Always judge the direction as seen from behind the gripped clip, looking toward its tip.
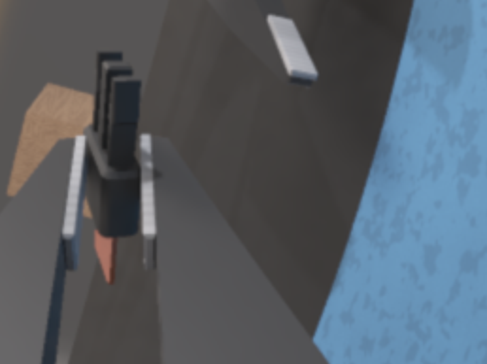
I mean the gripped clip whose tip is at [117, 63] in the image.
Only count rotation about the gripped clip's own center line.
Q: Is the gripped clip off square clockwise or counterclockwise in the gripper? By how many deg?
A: Clockwise, 14°
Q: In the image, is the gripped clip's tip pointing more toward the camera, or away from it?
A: Toward
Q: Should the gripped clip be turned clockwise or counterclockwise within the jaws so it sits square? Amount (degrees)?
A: Counterclockwise, 14°
